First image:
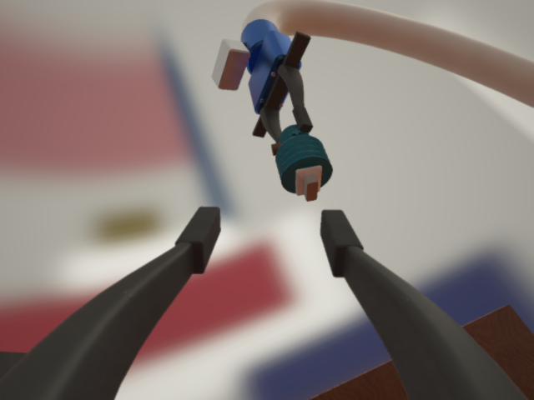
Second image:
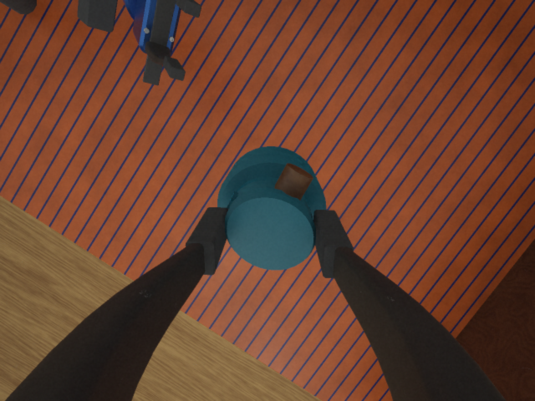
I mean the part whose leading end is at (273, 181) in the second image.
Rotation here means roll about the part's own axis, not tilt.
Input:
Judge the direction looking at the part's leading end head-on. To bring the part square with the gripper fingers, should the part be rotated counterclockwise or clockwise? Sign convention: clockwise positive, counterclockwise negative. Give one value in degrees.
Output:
+27
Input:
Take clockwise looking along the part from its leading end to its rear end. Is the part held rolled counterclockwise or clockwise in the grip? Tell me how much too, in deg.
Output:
counterclockwise, 27°
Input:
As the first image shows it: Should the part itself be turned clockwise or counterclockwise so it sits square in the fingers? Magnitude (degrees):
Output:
clockwise, 27°
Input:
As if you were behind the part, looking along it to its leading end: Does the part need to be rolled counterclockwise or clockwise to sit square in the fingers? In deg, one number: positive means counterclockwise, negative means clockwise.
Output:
+27
